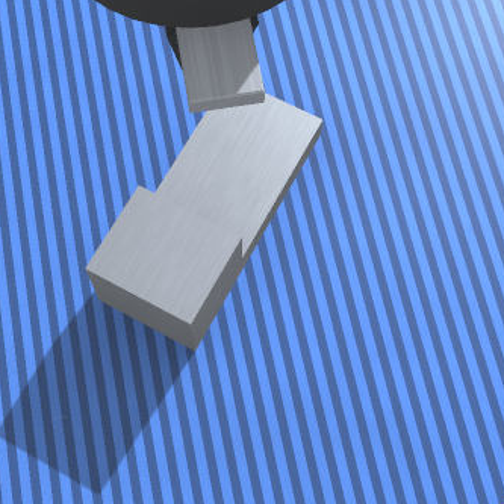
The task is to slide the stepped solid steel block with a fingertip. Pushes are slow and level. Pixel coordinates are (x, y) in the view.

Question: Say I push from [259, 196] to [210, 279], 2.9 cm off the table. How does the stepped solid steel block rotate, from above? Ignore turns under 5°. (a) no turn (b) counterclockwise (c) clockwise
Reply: c
